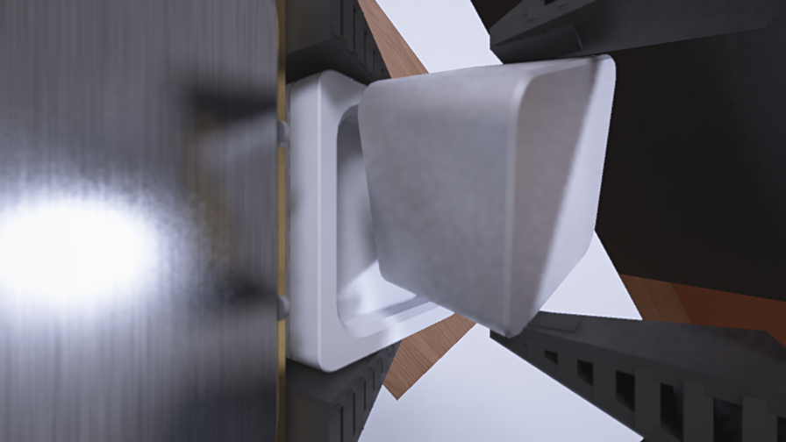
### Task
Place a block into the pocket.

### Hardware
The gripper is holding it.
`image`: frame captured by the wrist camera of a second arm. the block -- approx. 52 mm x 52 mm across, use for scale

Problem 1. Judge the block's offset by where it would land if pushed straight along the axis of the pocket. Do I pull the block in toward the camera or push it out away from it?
Pull it in toward the camera, 1 mm.
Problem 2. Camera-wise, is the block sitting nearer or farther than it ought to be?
farther
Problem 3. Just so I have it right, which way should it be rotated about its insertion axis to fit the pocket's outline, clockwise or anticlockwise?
Clockwise
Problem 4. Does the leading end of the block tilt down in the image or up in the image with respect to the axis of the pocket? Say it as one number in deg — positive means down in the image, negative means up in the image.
-12
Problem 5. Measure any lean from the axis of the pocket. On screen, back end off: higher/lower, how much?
Lower, 12°
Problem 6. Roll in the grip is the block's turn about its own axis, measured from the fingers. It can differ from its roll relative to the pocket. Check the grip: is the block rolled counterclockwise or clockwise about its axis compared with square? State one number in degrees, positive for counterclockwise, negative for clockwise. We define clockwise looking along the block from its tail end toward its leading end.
22
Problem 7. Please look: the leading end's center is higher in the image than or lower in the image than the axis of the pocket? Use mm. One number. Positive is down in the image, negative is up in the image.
-14
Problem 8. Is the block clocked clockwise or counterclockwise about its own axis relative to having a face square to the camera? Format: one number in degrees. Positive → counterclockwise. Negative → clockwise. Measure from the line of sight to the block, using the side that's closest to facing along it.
21
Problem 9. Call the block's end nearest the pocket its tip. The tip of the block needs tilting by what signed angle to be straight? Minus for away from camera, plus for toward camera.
+8°
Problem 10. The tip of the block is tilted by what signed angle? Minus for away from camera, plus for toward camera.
-8°
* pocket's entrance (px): [407, 221]
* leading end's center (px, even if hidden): [434, 171]
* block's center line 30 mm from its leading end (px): [537, 186]
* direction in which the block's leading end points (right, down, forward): [-0.72, -0.21, 0.66]
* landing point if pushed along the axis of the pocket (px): [407, 173]
